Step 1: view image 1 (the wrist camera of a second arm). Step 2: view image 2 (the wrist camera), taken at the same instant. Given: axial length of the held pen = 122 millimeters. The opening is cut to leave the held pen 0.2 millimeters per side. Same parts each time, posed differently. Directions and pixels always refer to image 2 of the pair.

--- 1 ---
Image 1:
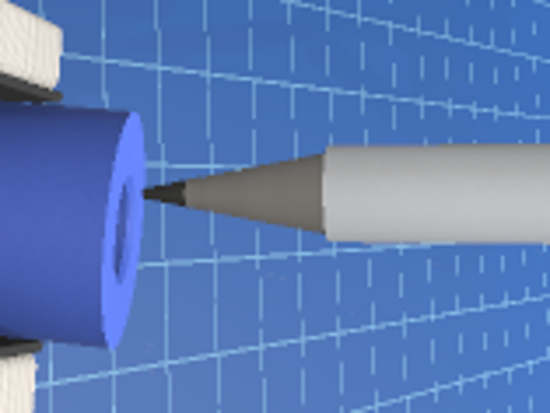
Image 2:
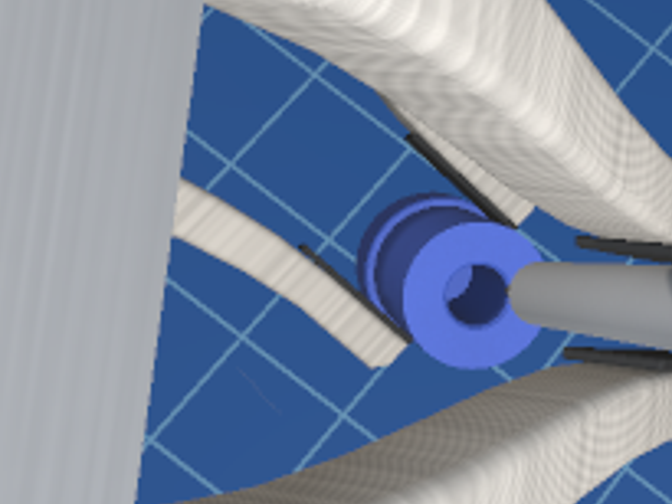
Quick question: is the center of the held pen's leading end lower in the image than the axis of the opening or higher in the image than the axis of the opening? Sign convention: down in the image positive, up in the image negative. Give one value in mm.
-0.8
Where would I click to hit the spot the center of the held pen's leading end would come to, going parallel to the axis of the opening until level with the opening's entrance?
[506, 289]

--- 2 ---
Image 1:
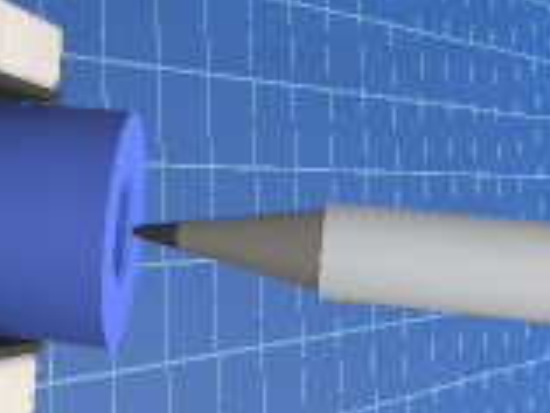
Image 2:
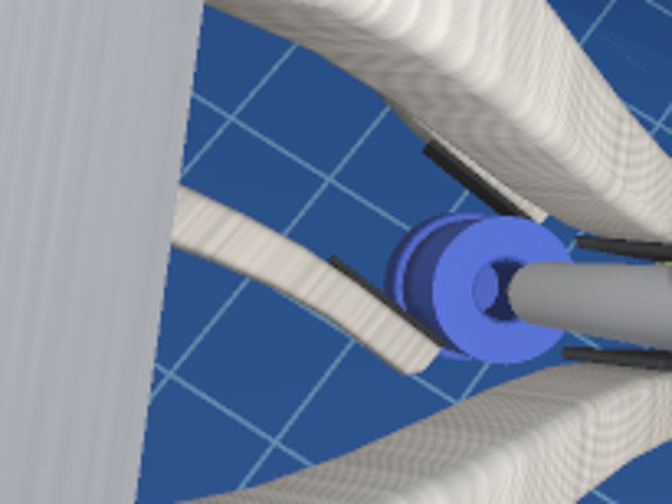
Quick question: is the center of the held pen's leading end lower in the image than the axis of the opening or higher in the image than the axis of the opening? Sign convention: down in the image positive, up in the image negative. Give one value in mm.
0.0
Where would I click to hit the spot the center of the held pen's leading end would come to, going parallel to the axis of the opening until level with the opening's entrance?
[506, 290]

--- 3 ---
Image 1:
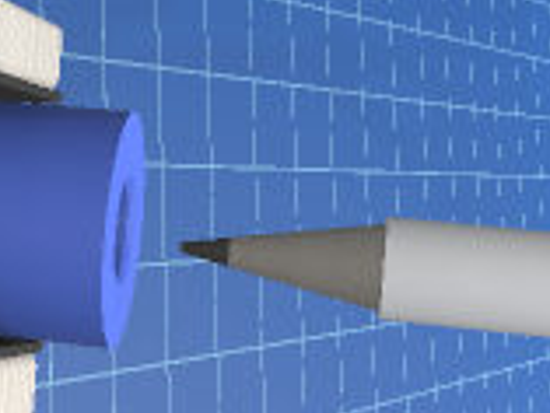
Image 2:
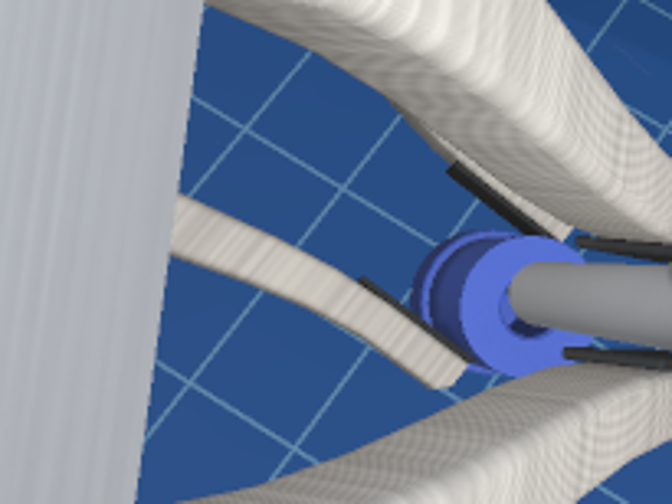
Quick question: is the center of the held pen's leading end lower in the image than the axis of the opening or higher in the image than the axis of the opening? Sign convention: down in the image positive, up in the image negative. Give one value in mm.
-3.3
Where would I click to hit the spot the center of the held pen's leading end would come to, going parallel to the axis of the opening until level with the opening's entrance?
[498, 289]
